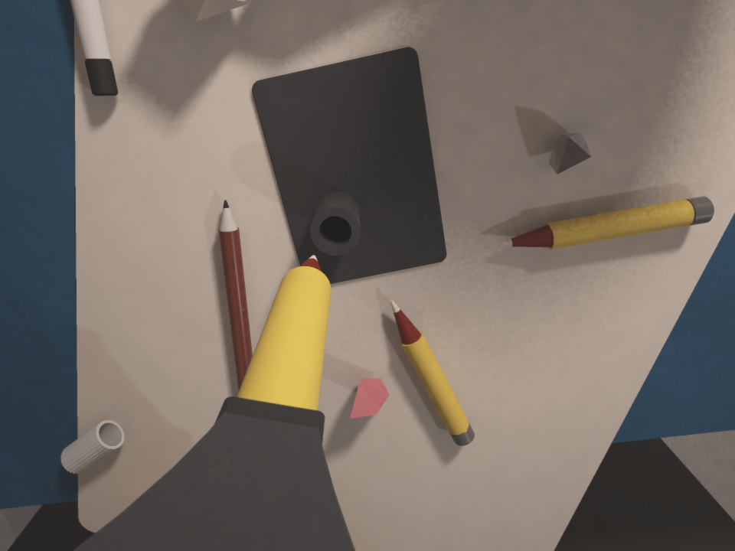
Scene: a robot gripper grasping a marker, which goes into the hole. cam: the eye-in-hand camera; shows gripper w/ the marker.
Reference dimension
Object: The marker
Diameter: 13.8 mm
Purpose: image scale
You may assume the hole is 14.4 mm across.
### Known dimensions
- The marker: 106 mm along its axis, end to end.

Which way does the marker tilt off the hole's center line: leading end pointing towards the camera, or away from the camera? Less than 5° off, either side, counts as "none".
none
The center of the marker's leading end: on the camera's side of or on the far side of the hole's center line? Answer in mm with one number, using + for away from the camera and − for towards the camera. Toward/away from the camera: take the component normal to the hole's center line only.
-6
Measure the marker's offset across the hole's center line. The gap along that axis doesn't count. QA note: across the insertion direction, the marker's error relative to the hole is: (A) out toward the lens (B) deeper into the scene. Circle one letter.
A
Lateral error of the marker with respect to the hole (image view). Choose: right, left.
Left
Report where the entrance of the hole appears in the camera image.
(335, 232)
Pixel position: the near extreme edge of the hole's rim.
(338, 216)
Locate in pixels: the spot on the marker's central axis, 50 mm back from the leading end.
(294, 334)
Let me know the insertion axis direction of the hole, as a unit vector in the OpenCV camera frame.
[-0.02, -0.37, 0.93]
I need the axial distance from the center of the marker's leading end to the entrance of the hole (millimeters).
54 mm
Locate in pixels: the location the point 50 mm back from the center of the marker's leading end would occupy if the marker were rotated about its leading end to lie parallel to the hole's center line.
(294, 333)
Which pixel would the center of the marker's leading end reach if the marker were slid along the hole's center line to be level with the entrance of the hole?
(324, 215)
